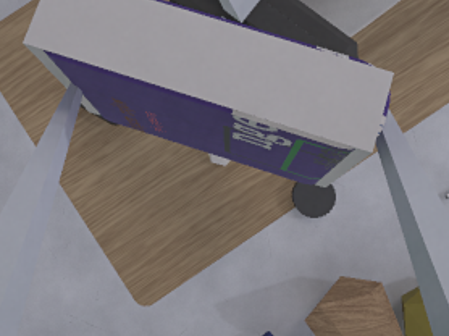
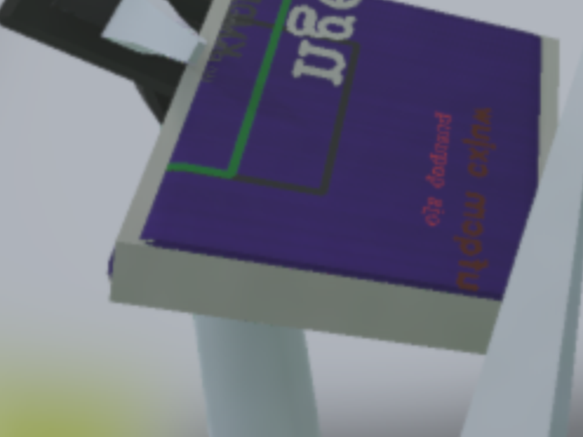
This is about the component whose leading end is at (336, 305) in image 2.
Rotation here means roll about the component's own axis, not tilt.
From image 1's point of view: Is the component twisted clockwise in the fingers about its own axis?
yes
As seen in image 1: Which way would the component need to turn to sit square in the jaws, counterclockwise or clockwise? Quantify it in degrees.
18.7° counterclockwise
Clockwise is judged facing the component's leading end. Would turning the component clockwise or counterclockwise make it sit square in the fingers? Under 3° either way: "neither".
clockwise
